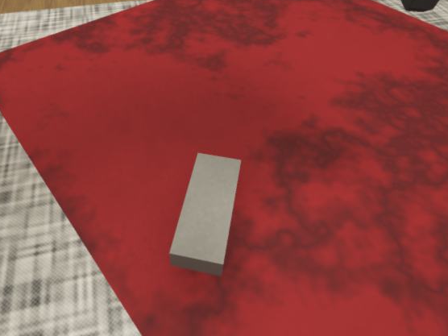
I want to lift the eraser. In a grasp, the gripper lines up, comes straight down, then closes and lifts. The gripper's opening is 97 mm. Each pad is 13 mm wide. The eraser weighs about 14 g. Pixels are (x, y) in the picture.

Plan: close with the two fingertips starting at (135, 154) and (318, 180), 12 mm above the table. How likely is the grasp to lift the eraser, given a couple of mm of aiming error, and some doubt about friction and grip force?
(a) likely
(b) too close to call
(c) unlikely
b
